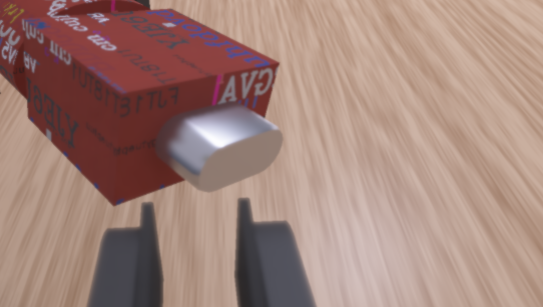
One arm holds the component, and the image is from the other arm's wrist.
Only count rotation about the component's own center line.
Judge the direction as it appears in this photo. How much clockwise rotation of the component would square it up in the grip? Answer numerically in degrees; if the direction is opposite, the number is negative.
-16.1

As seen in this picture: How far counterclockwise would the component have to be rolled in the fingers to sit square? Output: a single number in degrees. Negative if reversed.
16.1

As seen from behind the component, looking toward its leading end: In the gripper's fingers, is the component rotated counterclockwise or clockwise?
Counterclockwise

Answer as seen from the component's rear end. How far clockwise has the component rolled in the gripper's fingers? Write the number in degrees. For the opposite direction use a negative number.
-16.1
